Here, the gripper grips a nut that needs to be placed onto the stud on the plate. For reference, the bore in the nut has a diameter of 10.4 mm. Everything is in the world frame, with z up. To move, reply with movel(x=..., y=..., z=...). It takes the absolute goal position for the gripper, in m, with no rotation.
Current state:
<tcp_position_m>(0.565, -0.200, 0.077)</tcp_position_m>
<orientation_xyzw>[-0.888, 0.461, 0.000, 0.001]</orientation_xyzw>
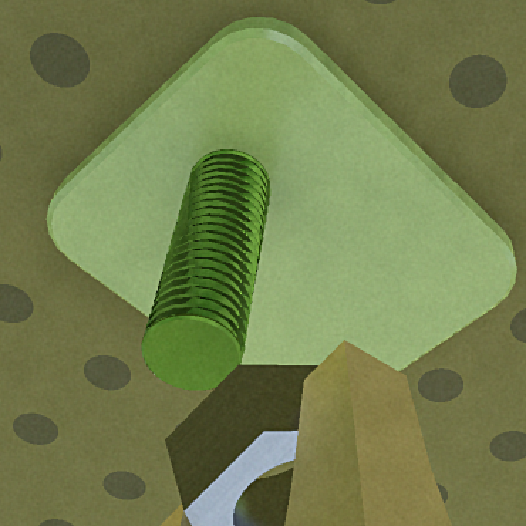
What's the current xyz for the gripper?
(0.565, -0.200, 0.077)
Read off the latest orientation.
[-0.888, 0.461, 0.000, 0.001]
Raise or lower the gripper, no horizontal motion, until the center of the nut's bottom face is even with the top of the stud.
movel(x=0.565, y=-0.200, z=0.067)
